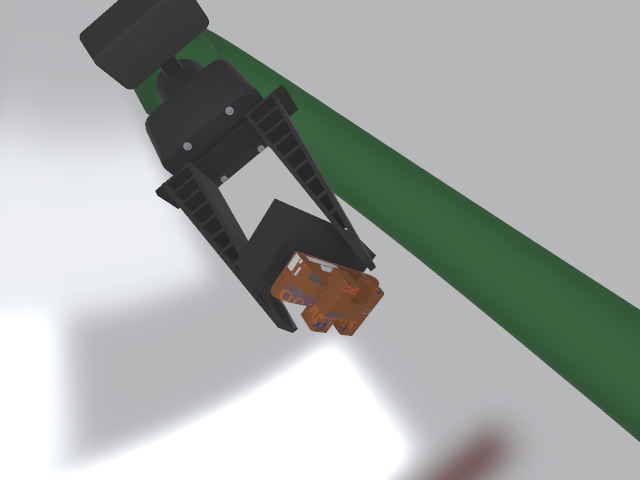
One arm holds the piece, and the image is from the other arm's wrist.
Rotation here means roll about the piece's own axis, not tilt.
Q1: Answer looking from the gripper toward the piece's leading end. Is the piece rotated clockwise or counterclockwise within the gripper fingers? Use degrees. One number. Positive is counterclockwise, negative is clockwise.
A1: -20.2
